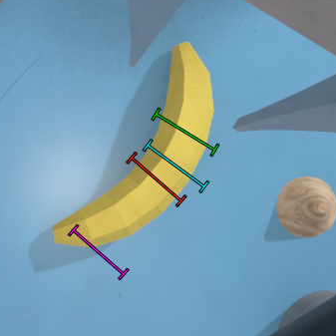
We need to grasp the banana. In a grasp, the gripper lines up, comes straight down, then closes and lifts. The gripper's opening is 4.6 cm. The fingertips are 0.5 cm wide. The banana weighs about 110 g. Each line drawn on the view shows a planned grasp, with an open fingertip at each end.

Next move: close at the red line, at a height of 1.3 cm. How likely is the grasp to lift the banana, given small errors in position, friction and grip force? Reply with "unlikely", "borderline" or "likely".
likely
